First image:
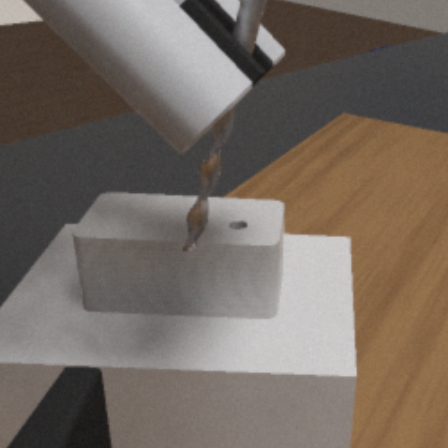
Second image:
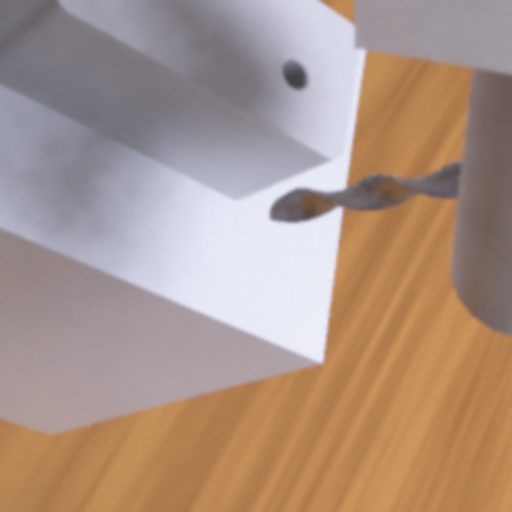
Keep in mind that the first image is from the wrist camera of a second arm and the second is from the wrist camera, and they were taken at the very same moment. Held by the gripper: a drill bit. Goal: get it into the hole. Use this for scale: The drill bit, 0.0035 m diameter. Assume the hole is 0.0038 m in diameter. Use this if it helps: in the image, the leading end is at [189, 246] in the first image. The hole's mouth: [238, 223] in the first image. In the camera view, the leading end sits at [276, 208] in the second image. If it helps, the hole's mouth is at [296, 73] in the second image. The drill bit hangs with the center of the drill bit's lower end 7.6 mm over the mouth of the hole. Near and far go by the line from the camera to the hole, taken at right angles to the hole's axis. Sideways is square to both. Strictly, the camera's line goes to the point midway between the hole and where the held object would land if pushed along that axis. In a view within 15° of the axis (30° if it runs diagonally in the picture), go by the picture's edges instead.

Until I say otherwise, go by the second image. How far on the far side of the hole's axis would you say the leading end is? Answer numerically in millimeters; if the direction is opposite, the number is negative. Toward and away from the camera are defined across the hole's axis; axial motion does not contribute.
-19.6
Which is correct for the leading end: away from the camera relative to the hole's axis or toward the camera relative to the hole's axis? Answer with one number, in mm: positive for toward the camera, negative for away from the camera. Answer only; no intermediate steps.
19.6
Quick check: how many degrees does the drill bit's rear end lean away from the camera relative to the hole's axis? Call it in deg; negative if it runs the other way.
10
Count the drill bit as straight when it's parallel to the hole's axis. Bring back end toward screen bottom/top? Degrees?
Toward screen top, 11°
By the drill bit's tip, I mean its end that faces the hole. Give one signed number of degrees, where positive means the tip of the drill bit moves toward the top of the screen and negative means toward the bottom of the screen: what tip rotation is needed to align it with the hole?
-11
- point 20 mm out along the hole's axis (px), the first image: [236, 134]
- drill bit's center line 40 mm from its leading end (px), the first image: [247, 23]
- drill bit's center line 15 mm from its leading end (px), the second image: [407, 187]
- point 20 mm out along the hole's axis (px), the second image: [423, 11]
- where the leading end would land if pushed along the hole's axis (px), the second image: [230, 228]
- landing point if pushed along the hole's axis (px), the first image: [191, 283]
